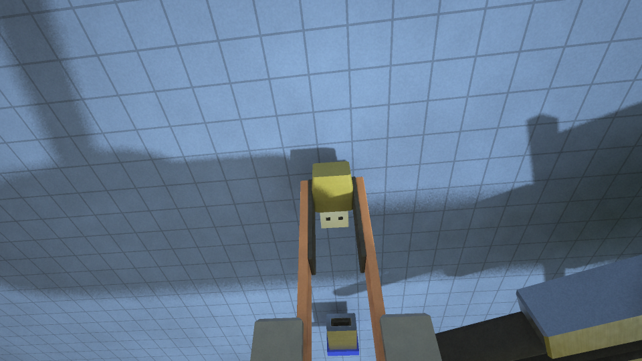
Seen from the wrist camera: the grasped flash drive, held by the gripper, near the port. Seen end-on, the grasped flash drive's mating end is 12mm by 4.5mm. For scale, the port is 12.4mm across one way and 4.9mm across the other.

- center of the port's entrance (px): [341, 321]
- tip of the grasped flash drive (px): [334, 224]
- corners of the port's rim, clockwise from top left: [330, 318], [350, 317], [351, 325], [331, 326]
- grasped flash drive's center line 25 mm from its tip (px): [331, 179]
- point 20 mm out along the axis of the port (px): [340, 304]
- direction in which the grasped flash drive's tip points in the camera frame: [0.09, 0.81, 0.58]
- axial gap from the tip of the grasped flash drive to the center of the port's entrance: 85 mm
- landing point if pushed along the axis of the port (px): [341, 322]
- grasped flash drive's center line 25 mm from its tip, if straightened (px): [331, 179]
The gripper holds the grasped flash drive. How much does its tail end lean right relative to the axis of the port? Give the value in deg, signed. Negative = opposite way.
0.0
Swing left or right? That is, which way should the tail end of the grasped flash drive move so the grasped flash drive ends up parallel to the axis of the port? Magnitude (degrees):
0.0 degrees
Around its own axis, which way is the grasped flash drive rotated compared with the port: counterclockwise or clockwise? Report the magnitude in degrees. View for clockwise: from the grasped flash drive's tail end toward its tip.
0.0 degrees
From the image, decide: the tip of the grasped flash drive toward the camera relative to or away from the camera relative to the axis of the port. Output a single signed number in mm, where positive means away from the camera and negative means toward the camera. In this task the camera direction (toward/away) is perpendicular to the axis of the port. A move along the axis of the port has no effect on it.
0
